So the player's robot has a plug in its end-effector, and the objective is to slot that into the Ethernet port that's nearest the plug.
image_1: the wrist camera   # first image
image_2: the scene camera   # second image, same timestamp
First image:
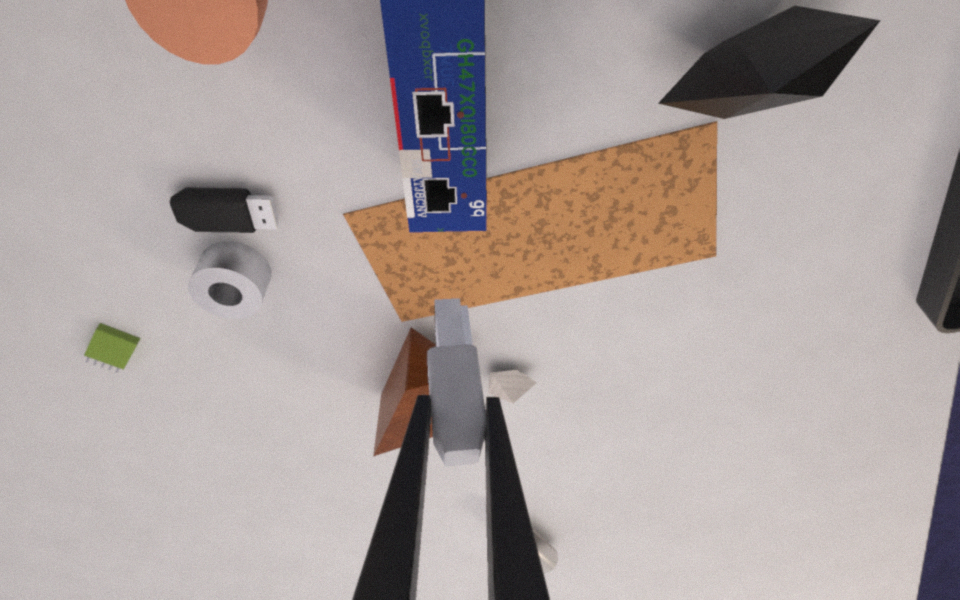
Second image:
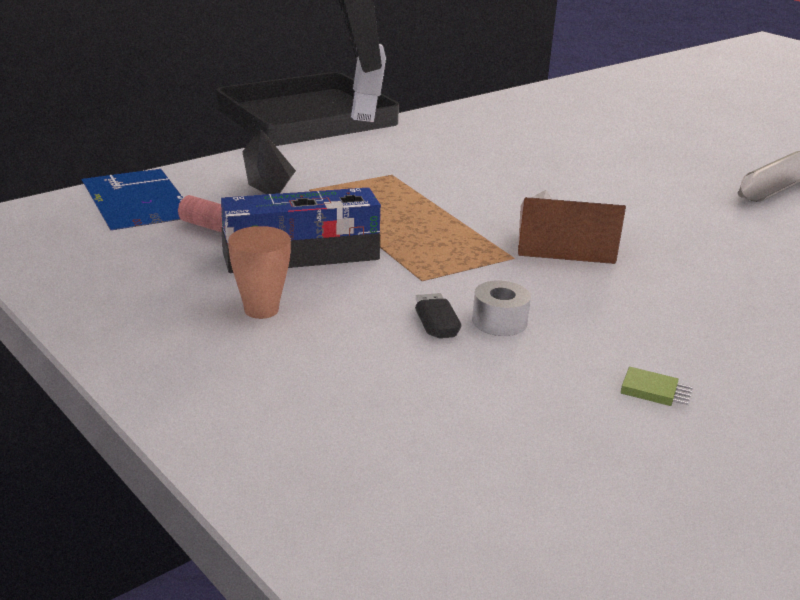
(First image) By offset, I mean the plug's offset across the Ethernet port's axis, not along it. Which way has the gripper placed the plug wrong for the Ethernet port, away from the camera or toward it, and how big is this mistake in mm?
Away from the camera, 5.6 mm.

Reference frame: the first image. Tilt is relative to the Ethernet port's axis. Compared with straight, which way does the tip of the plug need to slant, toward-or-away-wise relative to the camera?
Away from the camera

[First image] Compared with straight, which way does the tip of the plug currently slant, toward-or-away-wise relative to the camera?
Toward the camera

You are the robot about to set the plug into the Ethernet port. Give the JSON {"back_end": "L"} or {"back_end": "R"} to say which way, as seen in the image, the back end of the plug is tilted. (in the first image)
{"back_end": "R"}

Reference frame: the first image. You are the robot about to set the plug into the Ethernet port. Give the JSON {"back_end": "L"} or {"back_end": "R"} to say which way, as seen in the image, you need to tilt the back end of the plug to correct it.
{"back_end": "L"}

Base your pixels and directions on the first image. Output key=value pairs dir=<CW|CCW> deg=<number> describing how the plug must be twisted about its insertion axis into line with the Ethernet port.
dir=CCW deg=4

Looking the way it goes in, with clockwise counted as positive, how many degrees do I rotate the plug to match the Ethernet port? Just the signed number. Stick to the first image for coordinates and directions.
-4

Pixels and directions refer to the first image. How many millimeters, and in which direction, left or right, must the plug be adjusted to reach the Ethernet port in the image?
4.5 mm, left

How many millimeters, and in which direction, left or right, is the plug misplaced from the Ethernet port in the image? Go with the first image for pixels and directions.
4.5 mm, right

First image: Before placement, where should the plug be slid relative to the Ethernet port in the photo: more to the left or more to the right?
It should be slid more to the left.
